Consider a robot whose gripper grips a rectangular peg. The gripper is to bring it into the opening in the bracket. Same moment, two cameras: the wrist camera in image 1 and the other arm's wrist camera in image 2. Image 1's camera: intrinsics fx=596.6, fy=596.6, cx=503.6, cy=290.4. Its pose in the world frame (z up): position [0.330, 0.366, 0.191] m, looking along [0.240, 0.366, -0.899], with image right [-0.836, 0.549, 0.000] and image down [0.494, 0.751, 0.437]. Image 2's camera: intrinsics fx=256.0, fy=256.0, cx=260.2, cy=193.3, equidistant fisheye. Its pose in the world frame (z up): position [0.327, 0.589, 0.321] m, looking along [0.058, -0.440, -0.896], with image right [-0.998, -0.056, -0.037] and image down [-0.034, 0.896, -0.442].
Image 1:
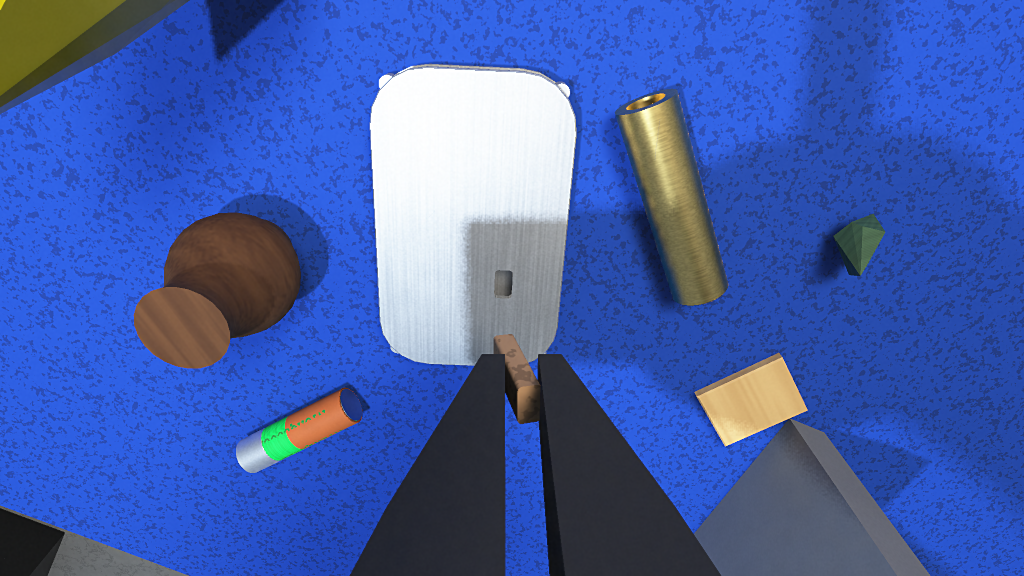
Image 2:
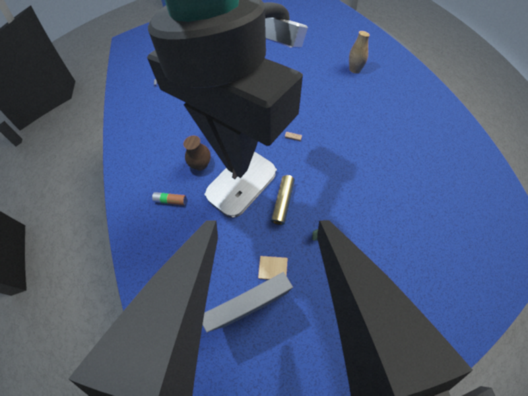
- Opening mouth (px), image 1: (503, 284)
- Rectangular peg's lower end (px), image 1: (503, 351)
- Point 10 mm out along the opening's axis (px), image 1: (503, 297)
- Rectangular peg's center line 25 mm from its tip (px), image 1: (528, 403)
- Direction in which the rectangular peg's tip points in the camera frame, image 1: [-0.23, -0.38, 0.89]
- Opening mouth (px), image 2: (238, 194)
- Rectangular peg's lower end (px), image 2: (235, 175)
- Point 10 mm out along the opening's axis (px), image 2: (237, 190)
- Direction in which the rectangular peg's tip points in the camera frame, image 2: [-0.18, 0.35, 0.92]
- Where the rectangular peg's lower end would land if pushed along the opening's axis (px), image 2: (239, 192)
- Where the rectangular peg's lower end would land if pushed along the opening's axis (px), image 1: (503, 278)

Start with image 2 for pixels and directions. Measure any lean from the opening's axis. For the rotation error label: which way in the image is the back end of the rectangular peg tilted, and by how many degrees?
Right, 10.3°

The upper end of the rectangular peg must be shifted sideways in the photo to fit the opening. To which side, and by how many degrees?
Left, 10.3°

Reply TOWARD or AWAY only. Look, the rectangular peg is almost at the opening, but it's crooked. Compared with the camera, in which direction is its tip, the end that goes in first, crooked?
AWAY

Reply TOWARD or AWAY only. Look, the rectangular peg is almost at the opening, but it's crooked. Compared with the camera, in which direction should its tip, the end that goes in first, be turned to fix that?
TOWARD

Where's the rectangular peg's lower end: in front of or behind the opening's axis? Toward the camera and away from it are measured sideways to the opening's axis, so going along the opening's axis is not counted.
Behind

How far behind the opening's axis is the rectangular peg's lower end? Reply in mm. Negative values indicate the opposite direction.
1

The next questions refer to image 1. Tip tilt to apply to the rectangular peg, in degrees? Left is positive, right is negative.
-13.2°

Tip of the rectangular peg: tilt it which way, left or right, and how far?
13.2° to the right
